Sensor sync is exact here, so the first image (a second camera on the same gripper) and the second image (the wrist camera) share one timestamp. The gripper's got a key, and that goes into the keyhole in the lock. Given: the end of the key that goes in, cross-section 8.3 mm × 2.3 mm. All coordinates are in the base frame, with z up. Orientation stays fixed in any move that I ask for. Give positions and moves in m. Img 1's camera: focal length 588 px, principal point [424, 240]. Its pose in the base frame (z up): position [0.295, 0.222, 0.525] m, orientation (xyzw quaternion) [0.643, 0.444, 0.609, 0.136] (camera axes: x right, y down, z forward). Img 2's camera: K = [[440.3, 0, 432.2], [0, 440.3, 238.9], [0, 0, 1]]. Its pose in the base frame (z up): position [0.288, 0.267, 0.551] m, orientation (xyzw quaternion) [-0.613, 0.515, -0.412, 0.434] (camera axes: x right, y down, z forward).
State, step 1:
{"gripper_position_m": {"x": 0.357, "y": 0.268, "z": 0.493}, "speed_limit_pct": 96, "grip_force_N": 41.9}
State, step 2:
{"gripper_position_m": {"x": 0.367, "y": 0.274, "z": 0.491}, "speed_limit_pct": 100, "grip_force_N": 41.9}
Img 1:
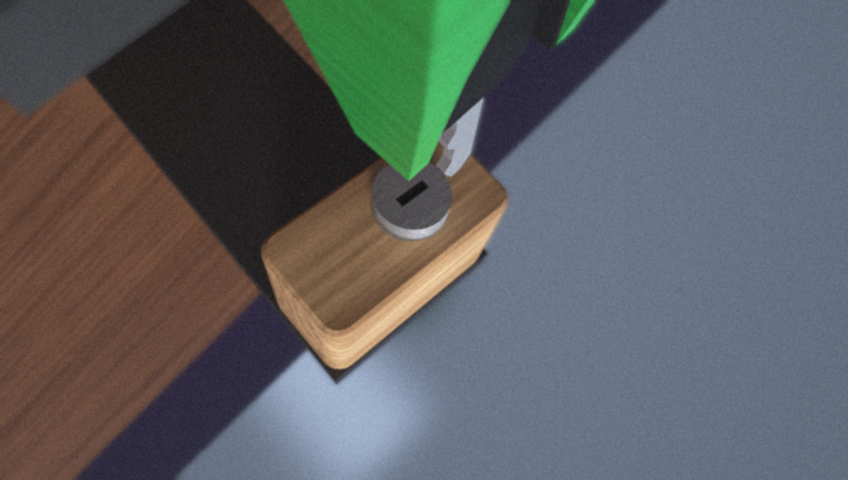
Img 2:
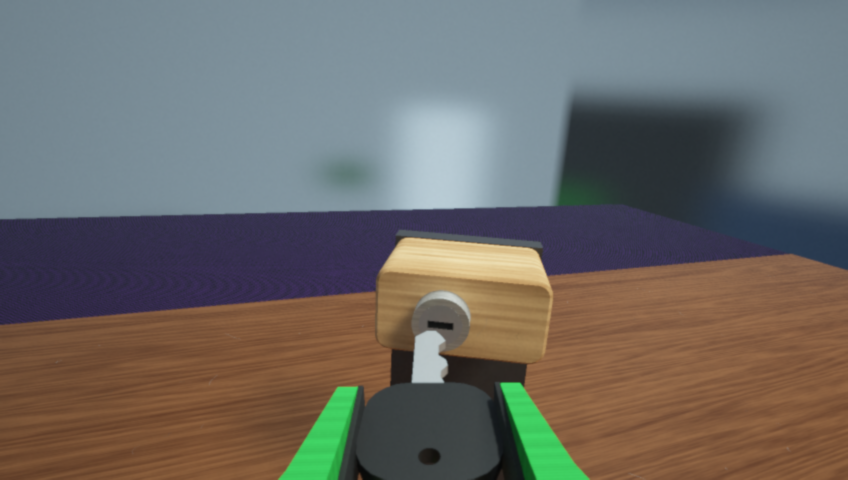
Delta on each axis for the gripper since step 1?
{"x": 0.010, "y": 0.006, "z": -0.002}
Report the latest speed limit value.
100%
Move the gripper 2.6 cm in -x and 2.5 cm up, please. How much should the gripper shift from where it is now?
{"x": -0.026, "y": 0.000, "z": 0.025}
